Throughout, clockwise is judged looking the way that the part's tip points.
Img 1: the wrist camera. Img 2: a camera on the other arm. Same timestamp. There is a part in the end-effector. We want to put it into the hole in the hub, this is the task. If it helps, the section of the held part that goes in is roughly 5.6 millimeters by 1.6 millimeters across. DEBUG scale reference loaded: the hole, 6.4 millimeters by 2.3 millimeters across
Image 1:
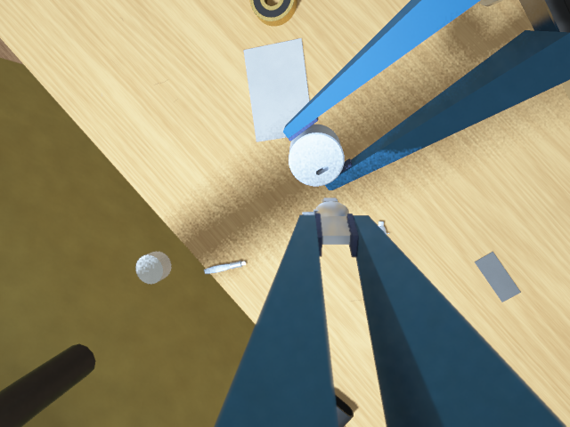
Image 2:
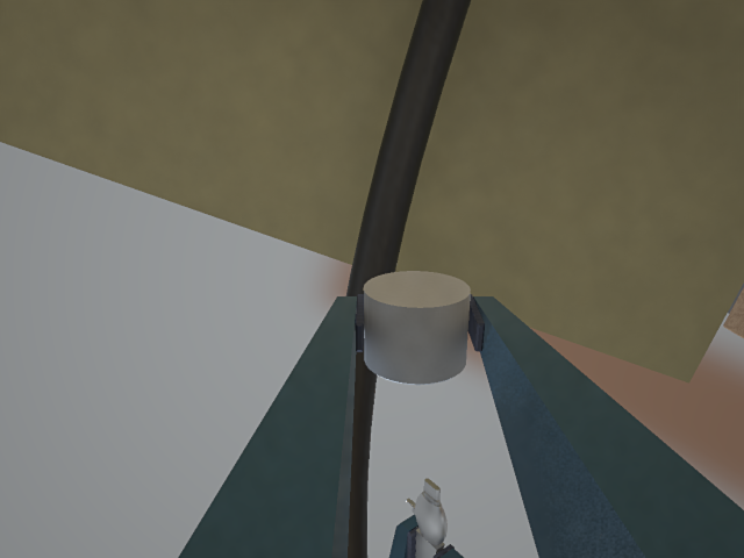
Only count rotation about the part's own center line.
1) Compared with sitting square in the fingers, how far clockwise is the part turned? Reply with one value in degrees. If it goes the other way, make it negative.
-1
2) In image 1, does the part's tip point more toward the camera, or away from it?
away
